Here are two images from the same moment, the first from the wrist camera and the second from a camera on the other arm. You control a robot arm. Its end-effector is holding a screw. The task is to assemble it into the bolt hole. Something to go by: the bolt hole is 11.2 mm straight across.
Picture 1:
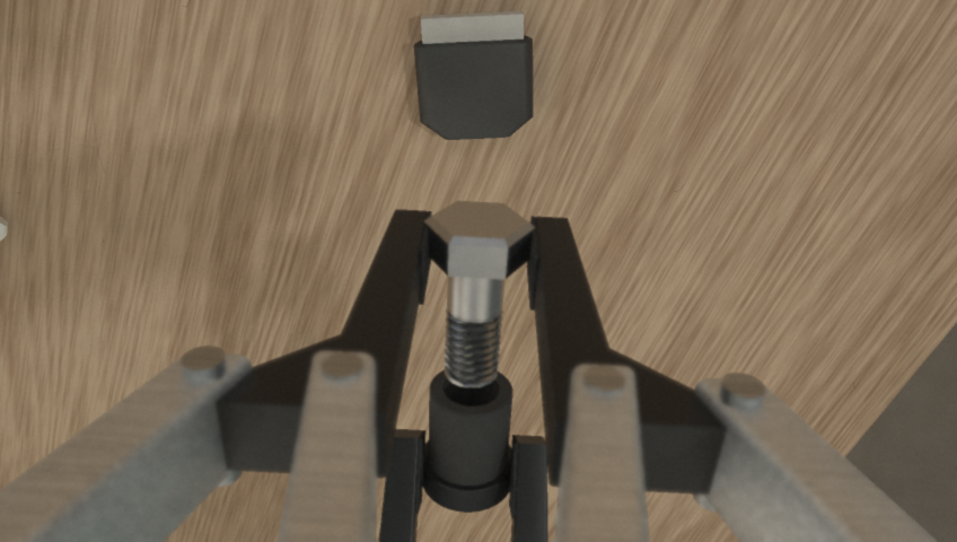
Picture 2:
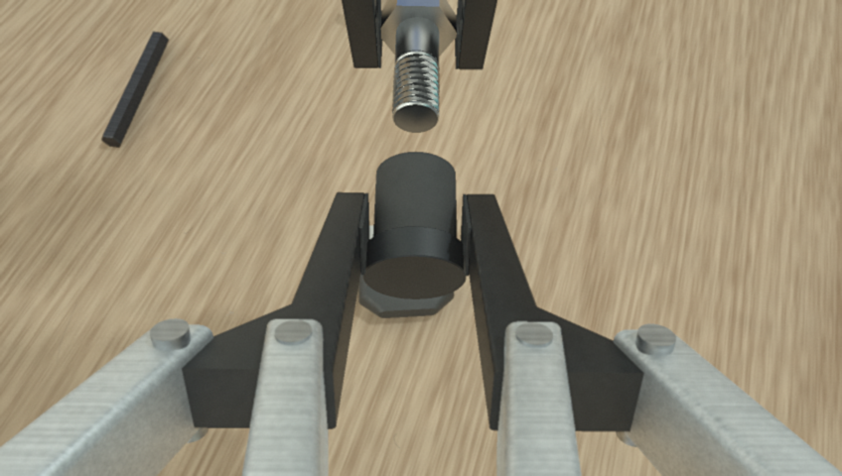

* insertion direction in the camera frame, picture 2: [-0.01, 0.88, -0.48]
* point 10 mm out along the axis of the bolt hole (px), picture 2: (416, 135)
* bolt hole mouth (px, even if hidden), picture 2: (415, 174)
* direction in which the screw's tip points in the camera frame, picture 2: [-0.01, 0.88, -0.48]
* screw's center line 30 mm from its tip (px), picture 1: (479, 222)
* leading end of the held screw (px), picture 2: (415, 119)

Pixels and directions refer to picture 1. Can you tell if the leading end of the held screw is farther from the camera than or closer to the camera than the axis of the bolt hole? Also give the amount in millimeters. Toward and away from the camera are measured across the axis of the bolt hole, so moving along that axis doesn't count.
closer, 6.8 mm

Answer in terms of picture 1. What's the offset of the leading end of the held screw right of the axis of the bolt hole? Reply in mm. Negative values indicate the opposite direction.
-0.2
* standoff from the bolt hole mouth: 9.0 mm
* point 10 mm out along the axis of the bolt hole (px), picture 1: (473, 346)
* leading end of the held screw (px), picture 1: (470, 372)
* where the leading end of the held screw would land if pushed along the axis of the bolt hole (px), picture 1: (469, 410)
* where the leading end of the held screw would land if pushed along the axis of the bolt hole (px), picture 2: (415, 154)
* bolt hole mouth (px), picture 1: (471, 387)

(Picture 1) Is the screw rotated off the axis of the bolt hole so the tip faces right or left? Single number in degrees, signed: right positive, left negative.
0

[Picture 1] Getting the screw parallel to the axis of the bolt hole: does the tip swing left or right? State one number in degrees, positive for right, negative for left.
0
